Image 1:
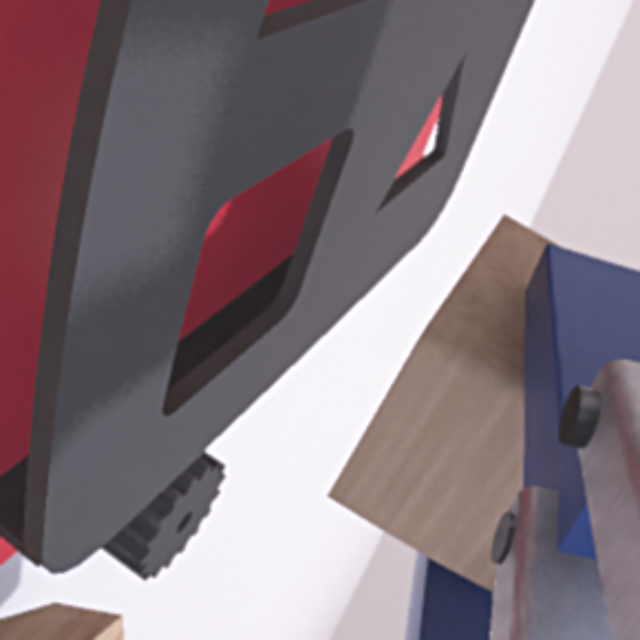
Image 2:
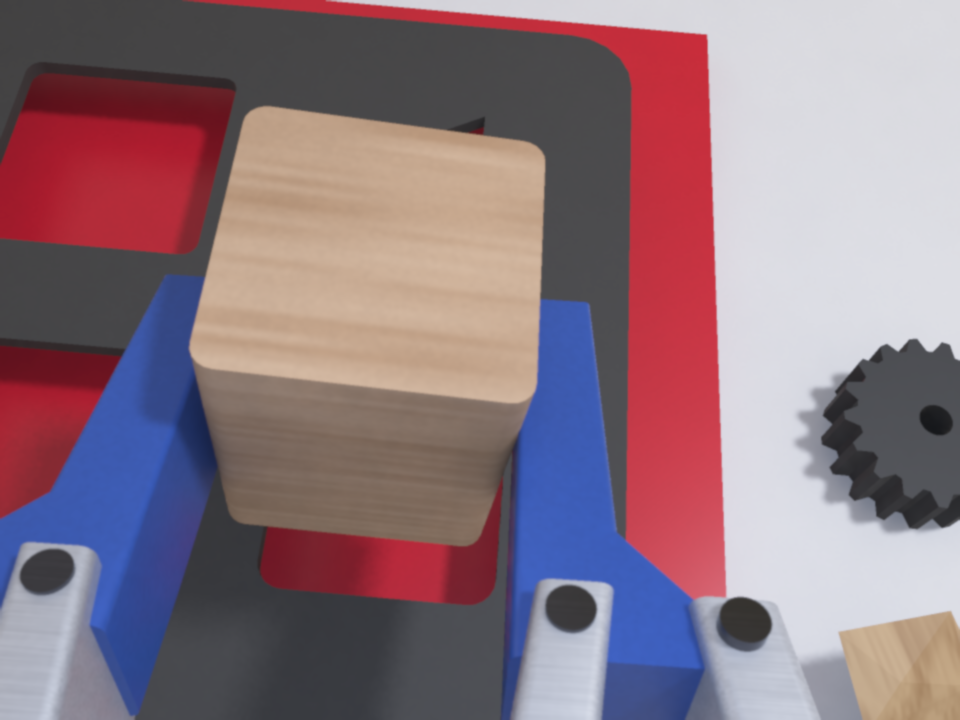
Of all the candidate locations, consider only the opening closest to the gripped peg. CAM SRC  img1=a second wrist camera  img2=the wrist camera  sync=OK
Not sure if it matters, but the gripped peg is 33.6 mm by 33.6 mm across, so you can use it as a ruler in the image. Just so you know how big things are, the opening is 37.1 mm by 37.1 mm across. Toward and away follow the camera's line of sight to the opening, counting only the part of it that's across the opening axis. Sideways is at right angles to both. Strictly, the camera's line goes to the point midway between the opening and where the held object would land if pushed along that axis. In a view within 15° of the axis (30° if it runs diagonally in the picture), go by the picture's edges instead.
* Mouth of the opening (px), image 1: (260, 270)
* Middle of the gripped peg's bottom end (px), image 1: (417, 353)
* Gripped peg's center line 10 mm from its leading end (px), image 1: (483, 392)
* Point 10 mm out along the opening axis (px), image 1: (320, 307)
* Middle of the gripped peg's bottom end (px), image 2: (368, 420)
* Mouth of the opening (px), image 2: (388, 482)
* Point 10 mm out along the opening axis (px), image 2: (385, 460)
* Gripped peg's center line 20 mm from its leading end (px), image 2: (374, 349)
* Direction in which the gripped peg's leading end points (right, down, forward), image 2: [-0.13, 0.49, 0.86]
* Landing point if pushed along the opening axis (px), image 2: (377, 481)
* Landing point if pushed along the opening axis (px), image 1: (263, 260)
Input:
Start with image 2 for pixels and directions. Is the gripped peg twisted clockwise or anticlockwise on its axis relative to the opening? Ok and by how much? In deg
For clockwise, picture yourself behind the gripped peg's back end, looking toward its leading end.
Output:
1° anticlockwise
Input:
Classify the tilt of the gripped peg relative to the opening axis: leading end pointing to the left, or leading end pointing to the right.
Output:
Left
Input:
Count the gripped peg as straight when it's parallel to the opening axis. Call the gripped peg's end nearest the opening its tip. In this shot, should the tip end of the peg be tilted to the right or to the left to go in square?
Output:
It should be tilted to the right.
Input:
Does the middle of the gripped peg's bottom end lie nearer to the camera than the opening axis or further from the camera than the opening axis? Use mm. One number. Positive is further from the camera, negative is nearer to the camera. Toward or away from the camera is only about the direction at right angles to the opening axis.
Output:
+0.5
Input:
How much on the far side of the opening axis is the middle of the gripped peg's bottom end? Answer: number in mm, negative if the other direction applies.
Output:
+0.5
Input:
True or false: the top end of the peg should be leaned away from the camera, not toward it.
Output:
False
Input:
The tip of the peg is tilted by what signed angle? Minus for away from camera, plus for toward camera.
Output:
+2°
